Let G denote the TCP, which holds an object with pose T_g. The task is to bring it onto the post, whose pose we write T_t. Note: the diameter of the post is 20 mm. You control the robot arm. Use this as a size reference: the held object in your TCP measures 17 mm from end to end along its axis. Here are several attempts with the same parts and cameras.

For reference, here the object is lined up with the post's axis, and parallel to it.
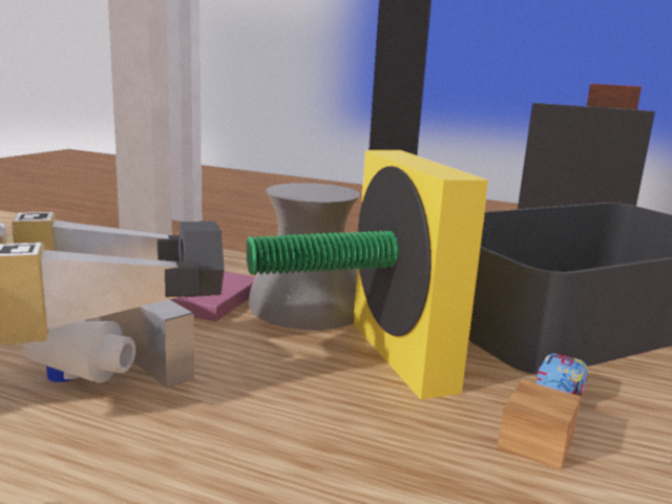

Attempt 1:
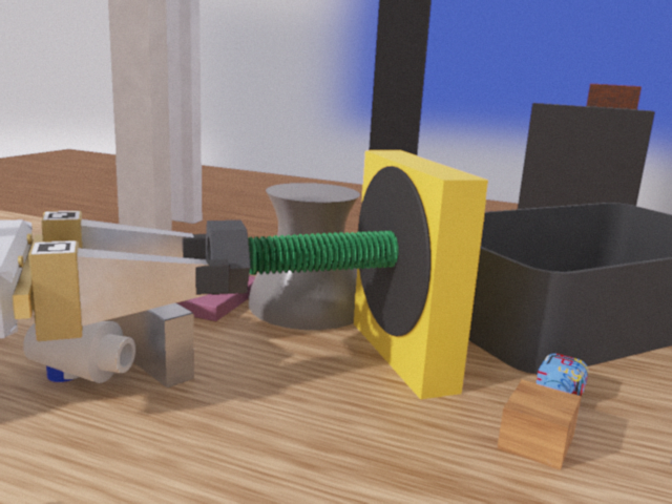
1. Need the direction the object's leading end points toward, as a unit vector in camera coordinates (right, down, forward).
[0.96, -0.04, 0.29]

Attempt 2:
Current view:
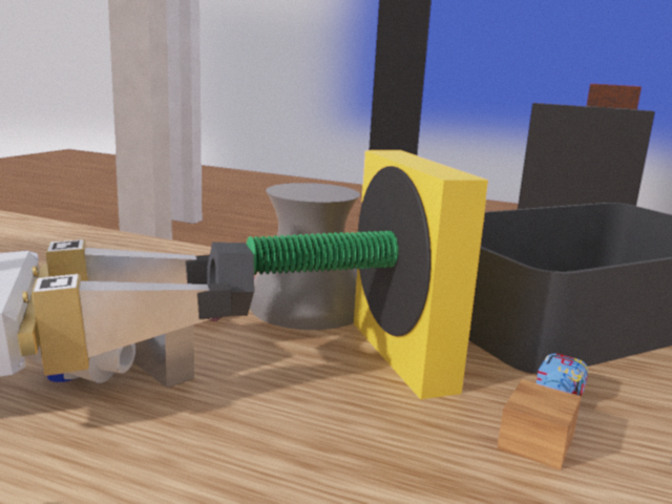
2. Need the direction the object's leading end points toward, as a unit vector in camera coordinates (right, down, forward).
[0.94, 0.02, 0.35]
